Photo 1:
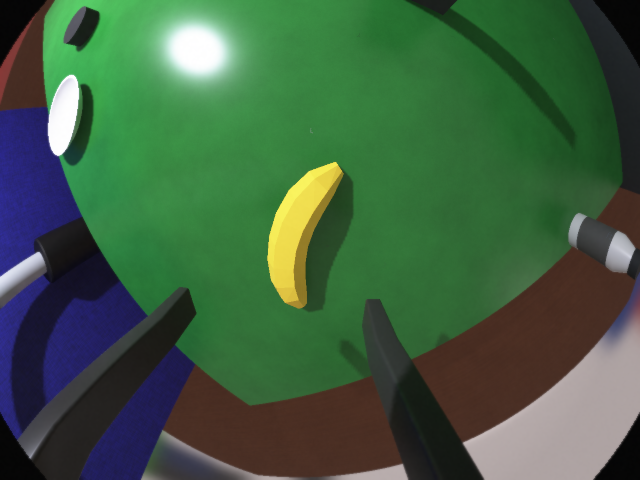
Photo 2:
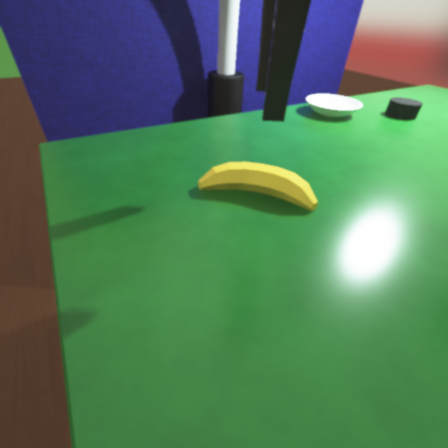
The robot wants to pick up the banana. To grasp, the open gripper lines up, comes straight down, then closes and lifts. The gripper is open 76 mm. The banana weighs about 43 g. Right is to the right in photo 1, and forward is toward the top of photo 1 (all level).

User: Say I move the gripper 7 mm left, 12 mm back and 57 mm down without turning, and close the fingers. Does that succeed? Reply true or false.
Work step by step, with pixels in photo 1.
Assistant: Open fingertips: (228, 266) and (339, 271)
Their height above the table: 27 mm
Way in: clear.
Between the pads: nothing. They close 3 mm short of it.
Answer: false

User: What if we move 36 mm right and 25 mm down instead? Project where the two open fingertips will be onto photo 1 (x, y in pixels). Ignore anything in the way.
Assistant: (277, 278) and (423, 280)

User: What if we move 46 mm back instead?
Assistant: (218, 364) and (353, 376)

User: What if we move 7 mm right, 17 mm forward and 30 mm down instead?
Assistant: (224, 242) and (372, 246)

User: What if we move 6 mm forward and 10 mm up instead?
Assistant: (178, 303) and (368, 318)

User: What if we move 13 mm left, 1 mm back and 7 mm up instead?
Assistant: (165, 308) and (331, 327)

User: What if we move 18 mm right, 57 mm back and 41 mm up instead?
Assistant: (233, 442) and (394, 449)

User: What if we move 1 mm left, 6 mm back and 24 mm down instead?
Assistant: (214, 285) and (354, 292)

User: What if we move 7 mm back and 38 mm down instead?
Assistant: (225, 274) and (353, 279)
